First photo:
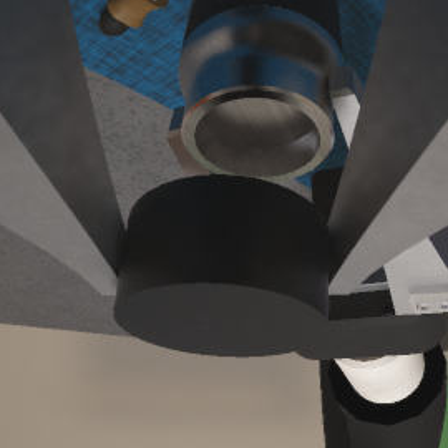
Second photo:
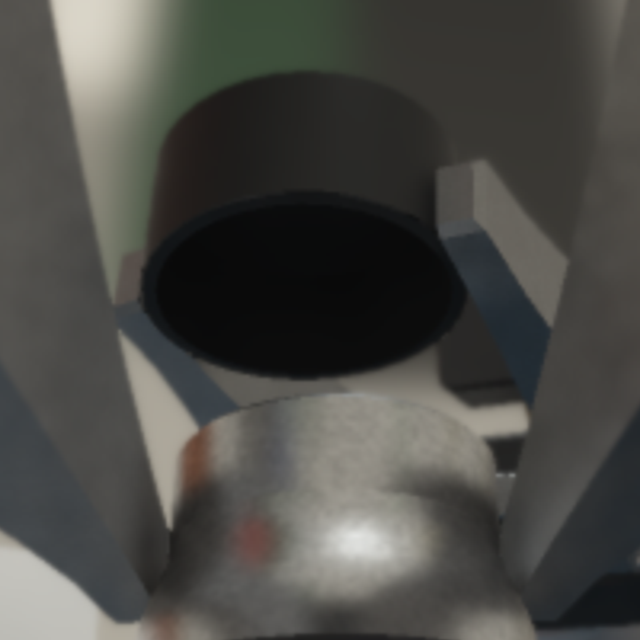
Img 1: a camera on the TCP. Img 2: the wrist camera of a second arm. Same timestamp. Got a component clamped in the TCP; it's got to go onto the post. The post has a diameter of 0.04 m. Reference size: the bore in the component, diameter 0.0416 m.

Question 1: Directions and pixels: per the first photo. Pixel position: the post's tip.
(257, 141)
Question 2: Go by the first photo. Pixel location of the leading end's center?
(228, 232)
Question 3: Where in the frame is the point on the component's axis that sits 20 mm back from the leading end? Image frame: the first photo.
(221, 312)
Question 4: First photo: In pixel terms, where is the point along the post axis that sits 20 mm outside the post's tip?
(253, 203)
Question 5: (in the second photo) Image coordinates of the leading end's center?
(303, 298)
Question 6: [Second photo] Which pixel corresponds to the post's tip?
(334, 470)
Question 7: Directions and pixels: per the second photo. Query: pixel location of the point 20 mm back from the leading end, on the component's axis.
(306, 195)
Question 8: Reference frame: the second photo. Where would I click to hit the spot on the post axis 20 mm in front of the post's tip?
(335, 337)
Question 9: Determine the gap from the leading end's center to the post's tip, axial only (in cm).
2.91 cm
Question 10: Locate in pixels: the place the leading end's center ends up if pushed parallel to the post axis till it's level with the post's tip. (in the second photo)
(300, 482)
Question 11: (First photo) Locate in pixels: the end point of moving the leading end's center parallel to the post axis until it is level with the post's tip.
(236, 136)
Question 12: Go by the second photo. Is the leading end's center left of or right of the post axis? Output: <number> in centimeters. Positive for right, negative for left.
-0.44
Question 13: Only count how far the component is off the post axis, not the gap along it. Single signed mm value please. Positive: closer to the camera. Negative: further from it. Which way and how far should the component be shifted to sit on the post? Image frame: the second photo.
3.5
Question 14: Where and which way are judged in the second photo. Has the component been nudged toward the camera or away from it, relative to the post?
Away from it
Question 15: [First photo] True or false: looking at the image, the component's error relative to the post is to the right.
False
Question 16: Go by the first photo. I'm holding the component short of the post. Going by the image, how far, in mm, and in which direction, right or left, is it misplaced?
5.5 mm, left
